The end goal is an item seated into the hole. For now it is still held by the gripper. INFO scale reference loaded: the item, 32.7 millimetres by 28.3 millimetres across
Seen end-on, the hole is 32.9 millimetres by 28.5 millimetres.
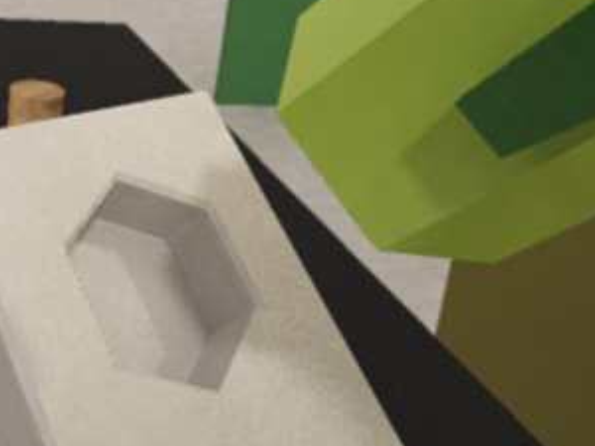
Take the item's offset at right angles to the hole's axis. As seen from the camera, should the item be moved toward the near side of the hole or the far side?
far
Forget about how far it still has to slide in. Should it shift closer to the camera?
No
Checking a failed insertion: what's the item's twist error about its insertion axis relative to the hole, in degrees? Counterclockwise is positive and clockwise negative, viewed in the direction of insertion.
11°
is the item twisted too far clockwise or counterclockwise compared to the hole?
counterclockwise
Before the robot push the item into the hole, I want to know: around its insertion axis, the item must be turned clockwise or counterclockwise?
Clockwise
